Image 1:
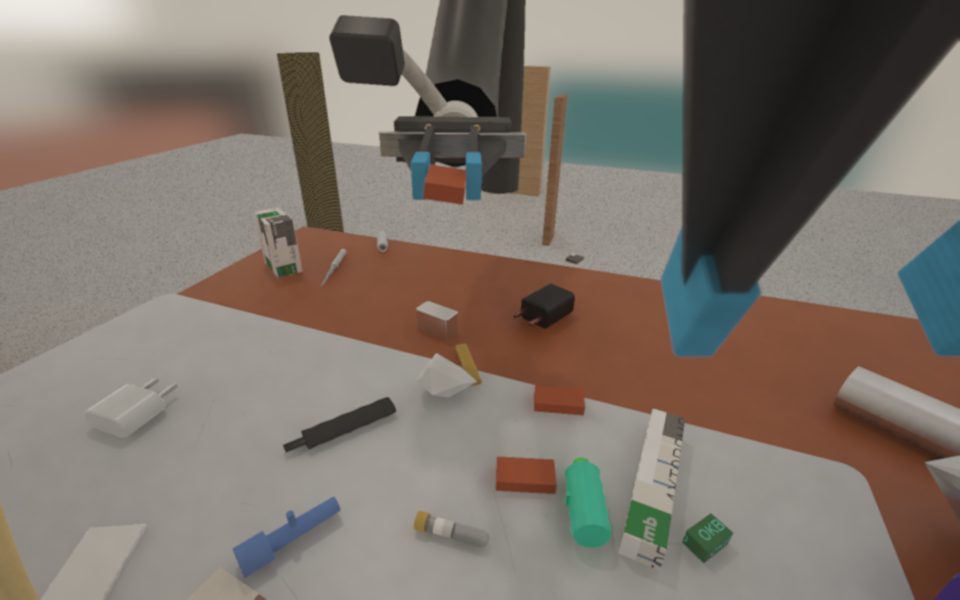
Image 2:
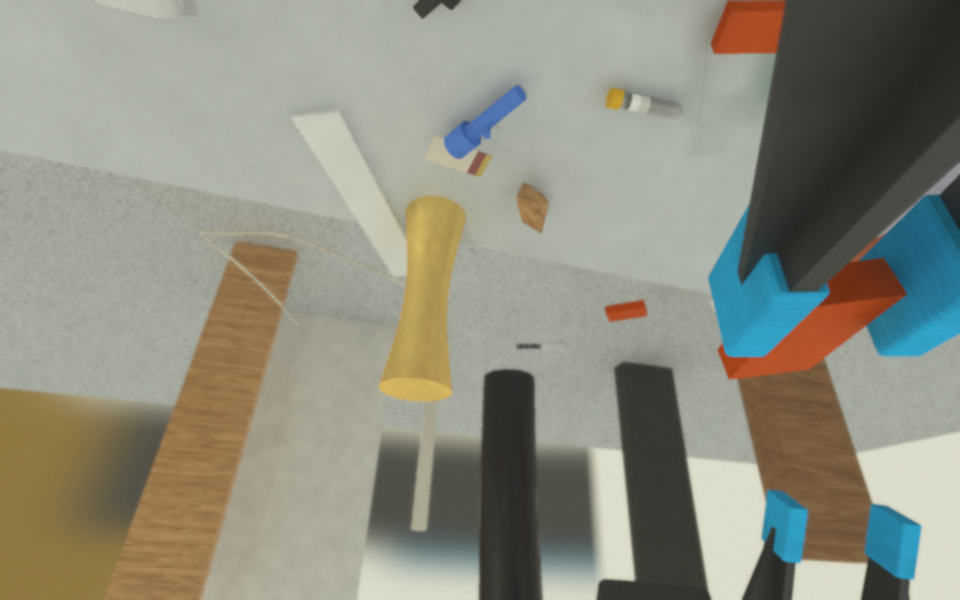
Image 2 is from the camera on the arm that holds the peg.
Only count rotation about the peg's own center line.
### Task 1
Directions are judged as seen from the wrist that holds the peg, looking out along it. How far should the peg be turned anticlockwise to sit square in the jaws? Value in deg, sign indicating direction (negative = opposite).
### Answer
-8
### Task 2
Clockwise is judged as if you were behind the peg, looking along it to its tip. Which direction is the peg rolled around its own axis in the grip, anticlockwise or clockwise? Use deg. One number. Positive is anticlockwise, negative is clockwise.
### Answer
8
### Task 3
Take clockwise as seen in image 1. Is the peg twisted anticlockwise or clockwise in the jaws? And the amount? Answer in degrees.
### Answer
clockwise, 8°
